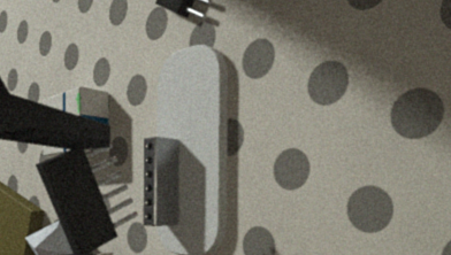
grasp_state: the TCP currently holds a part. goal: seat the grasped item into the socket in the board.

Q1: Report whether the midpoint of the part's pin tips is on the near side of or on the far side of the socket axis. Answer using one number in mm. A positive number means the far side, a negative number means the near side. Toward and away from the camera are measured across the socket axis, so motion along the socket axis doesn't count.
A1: -1.6
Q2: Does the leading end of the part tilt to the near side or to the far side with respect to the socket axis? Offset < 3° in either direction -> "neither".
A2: Near side
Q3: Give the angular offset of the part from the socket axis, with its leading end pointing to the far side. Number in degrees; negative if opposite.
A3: -7
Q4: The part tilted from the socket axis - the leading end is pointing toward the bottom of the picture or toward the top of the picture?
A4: Up
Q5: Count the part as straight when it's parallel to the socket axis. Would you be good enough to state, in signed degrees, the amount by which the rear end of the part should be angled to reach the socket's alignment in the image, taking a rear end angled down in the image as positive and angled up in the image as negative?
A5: -25°
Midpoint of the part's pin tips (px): (123, 179)
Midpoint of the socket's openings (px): (149, 181)
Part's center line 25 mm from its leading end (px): (59, 210)
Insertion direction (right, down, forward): [0.69, 0.00, 0.72]
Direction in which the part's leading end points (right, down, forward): [0.72, -0.41, 0.55]
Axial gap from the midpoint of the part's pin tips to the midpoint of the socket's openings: 12.9 mm
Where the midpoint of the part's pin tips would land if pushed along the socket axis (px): (152, 181)
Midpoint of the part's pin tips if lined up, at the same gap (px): (120, 180)
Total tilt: 26°
